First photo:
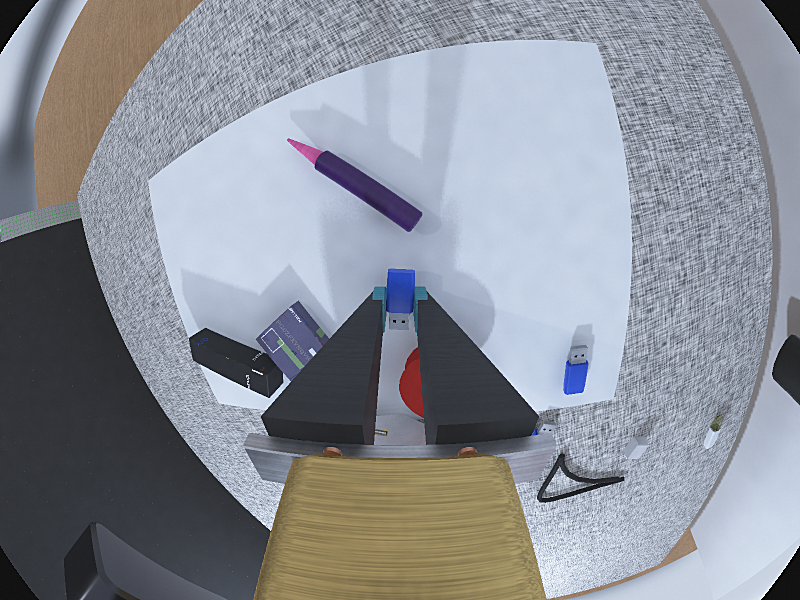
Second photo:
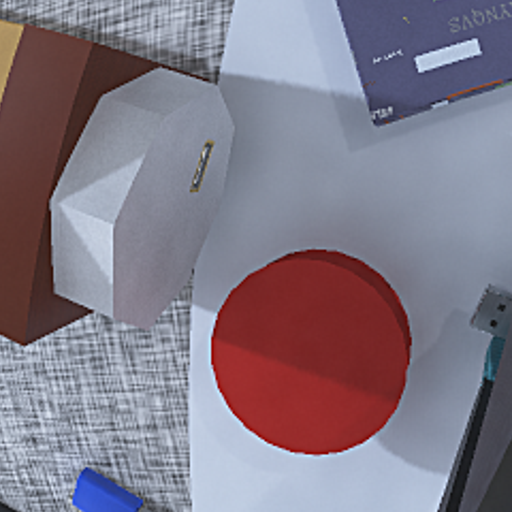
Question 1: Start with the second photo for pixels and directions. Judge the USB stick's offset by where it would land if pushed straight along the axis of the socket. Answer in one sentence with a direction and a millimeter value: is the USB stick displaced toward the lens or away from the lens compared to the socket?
It is displaced 13.4 mm away from the lens.
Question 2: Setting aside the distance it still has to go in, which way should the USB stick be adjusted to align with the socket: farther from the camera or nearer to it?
Nearer
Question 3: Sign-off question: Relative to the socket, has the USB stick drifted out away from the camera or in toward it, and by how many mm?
Out away from the camera, 13.4 mm
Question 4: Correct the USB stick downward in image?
No
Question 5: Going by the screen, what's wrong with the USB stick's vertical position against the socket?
It's low
